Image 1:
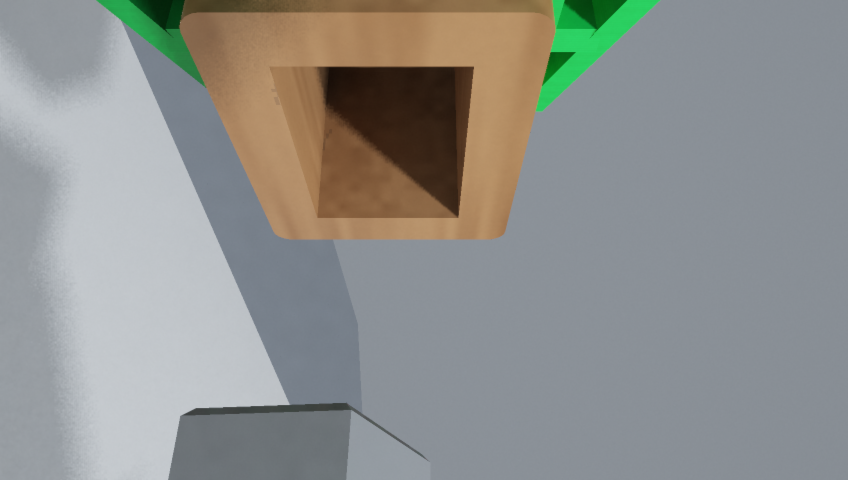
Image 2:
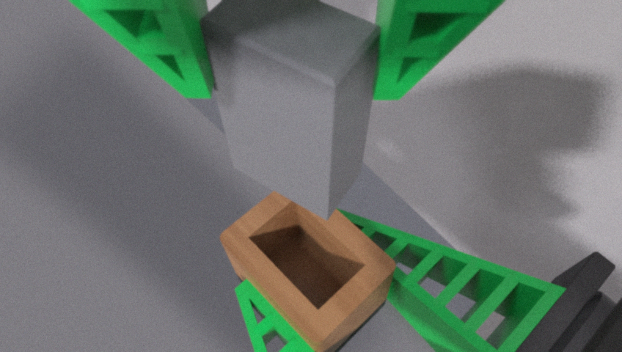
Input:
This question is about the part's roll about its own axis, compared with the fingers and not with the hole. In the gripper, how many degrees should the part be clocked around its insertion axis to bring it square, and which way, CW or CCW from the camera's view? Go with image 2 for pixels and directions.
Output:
31.6° CCW

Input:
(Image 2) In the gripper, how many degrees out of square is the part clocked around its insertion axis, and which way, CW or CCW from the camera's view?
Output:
31.6° CW

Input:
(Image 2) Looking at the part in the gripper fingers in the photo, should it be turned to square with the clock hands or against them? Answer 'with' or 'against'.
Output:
against

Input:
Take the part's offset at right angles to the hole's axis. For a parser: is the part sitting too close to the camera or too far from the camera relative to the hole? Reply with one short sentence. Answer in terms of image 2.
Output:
It is too far from the camera.

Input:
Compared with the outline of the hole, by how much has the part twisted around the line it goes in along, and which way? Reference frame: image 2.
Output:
Anticlockwise, 14.3°.

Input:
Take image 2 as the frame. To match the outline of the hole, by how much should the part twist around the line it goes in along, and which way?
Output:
Clockwise, 14.3°.

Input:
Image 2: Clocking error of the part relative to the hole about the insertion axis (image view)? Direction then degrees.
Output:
CCW 14.3 deg

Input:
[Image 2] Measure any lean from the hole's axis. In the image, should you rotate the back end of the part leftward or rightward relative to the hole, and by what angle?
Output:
Leftward, 2.2°
